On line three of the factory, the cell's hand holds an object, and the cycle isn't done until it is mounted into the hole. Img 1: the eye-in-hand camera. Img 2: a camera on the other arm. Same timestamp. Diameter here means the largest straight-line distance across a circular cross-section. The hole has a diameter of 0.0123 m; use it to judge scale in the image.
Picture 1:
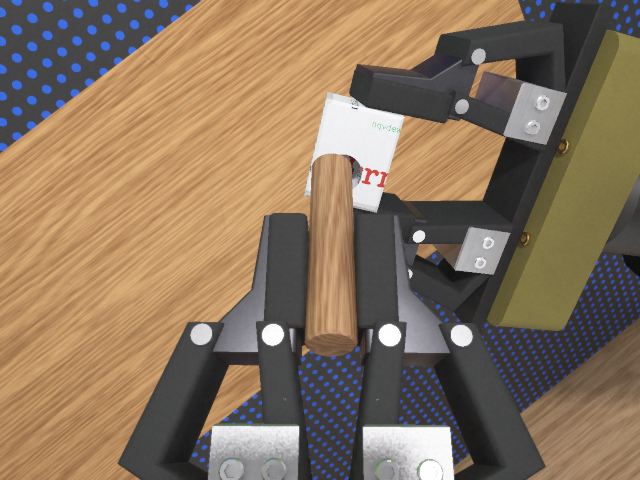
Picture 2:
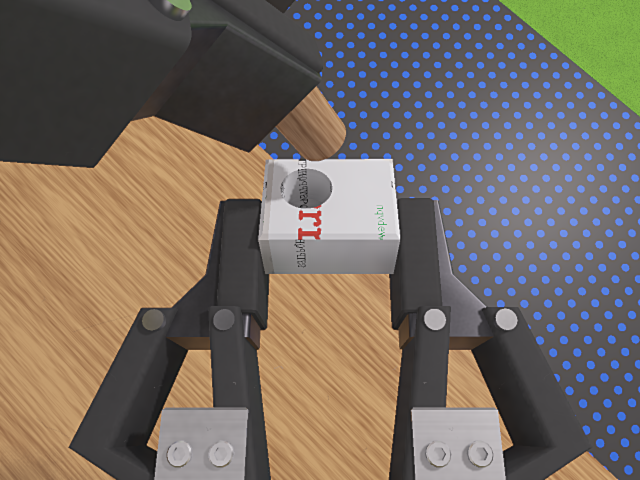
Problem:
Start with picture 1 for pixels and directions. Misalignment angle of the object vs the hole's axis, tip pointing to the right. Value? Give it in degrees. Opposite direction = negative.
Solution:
0
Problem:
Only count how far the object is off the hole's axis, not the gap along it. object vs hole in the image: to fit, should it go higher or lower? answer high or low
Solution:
low
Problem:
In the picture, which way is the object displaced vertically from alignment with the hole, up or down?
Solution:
Up
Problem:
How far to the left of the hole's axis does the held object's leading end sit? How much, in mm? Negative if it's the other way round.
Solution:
+3.2
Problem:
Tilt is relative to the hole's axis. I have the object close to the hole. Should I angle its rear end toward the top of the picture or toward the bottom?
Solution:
Top
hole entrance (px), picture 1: [342, 173]
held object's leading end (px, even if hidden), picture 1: [331, 167]
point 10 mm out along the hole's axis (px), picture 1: [342, 182]
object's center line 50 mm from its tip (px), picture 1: [331, 317]
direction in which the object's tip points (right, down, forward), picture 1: [0.01, -0.76, 0.65]
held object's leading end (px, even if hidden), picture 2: [323, 140]
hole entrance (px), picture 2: [306, 188]
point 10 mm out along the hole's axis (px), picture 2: [304, 158]
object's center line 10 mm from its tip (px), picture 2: [301, 113]
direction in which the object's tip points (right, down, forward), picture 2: [0.45, 0.41, 0.79]
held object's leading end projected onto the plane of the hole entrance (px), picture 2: [323, 174]
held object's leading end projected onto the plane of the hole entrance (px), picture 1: [332, 157]
